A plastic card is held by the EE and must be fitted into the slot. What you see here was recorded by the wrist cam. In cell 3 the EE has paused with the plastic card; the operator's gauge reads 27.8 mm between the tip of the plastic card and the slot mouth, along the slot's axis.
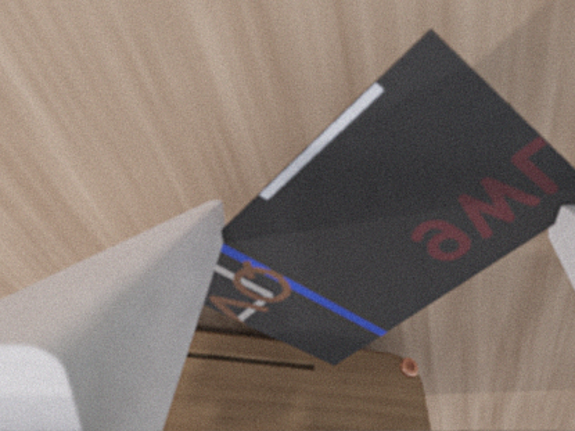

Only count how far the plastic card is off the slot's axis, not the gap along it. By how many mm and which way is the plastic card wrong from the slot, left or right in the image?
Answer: 5.1 mm right
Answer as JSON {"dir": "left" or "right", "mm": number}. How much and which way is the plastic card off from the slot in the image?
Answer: {"dir": "right", "mm": 5.1}
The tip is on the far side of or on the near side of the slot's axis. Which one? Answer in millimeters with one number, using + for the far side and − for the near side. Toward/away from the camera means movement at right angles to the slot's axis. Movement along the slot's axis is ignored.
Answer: -5.3
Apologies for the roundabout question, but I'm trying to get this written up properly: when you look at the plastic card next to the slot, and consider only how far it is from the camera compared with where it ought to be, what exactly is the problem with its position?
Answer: It's too close to the camera
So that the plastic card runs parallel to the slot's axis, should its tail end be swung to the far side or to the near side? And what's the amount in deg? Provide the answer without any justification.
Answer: 5° to the near side
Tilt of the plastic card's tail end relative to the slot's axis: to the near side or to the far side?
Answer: Far side
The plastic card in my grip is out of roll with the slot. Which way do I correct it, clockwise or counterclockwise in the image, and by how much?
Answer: Counterclockwise, by 3°.
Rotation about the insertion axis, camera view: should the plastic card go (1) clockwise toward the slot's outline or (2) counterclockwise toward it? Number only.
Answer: 2
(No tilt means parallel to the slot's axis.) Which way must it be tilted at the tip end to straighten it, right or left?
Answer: right
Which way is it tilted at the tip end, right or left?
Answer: left
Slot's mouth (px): [228, 357]
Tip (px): [256, 328]
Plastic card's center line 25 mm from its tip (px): [318, 281]
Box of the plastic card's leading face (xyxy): [168, 286, 330, 364]
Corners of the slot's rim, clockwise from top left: [136, 345], [312, 364], [311, 368], [135, 350]
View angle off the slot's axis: 27°
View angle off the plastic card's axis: 43°
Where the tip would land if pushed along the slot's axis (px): [238, 379]
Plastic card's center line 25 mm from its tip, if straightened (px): [277, 270]
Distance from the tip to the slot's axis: 7.3 mm
